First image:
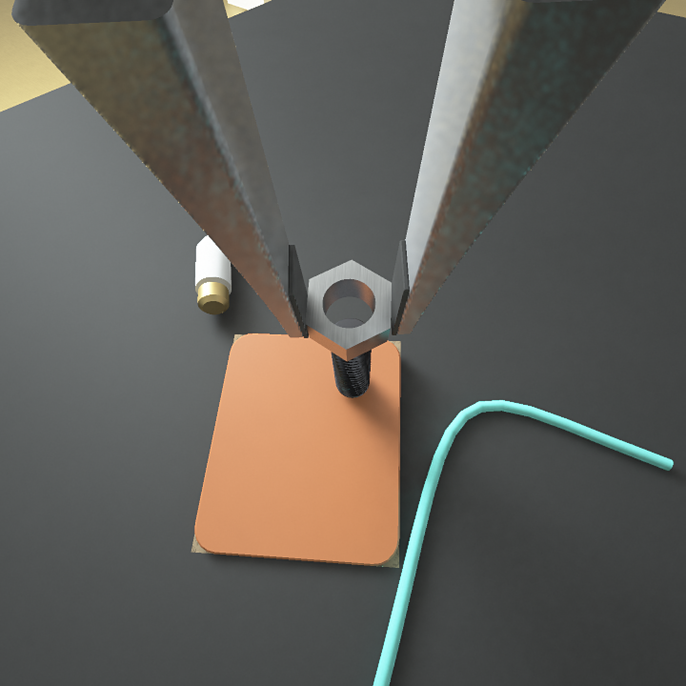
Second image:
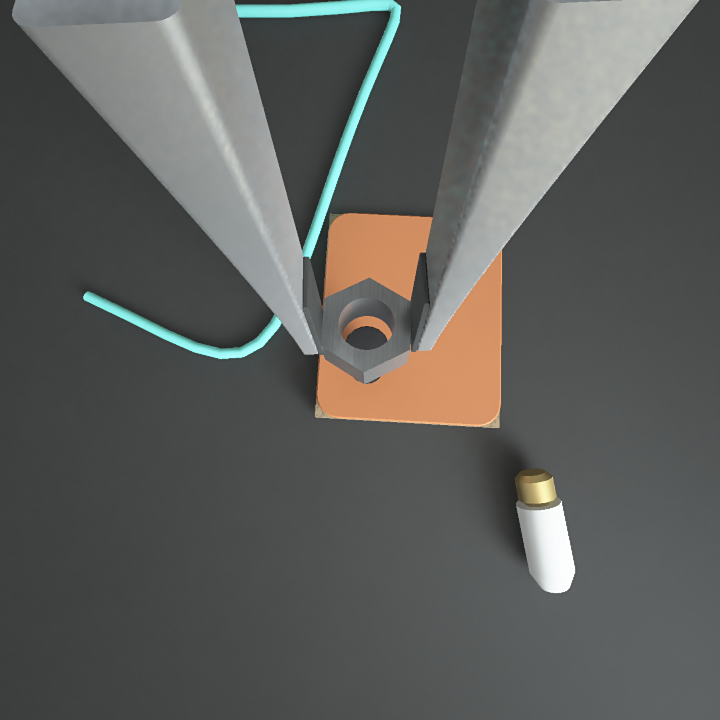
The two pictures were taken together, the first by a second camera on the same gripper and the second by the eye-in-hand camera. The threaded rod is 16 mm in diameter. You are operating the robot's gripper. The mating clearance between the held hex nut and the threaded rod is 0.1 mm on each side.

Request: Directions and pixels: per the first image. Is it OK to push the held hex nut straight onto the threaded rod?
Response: Not yet. Tilt the held hex nut's rear end 9° away from the viewer, pivoting on its leading end. Then guide it straight on.
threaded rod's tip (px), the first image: (350, 335)
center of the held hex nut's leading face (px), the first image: (349, 319)
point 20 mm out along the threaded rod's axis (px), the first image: (348, 307)
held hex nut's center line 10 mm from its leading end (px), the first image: (349, 307)
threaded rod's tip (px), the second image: (367, 347)
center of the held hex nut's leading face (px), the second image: (367, 339)
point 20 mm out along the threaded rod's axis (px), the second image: (367, 335)
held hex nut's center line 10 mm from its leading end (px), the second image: (366, 327)
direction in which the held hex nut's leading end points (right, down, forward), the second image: [0.03, 0.30, 0.95]
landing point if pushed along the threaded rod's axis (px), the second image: (367, 347)
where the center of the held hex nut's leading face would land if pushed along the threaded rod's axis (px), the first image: (350, 336)
